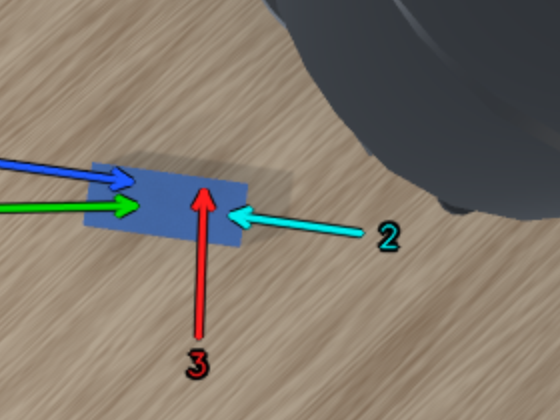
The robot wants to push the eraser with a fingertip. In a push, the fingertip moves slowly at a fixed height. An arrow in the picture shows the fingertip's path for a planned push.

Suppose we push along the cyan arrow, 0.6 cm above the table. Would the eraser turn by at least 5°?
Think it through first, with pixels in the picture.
The push goes from (360, 233) to (232, 215).
In the picture, it goes mostly left.
The center of mass is at (166, 205).
The push's line passes through the center of mass.
Pushing left, through the center of mass, slides it with almost no turn.
Answer: No.
